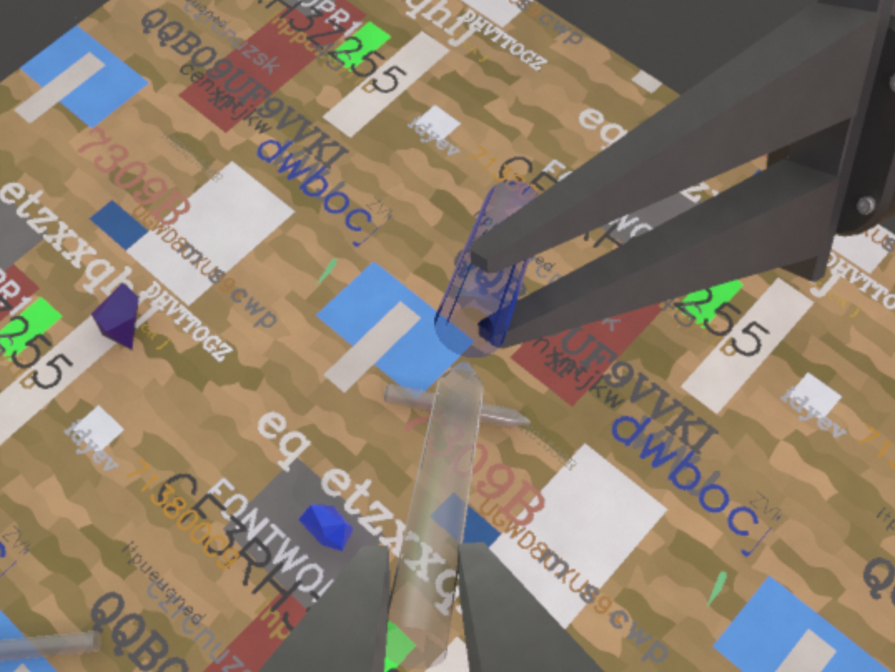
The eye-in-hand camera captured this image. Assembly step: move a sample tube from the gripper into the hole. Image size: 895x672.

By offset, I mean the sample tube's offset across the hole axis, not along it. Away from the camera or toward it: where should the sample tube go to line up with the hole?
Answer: Toward it
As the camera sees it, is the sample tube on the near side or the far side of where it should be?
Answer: the far side
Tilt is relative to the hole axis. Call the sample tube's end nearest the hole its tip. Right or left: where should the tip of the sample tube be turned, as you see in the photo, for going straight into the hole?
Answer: right
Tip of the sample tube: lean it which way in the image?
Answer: Right
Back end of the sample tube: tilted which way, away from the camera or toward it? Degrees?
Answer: Toward the camera, 7°
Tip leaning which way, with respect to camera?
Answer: Away from the camera.
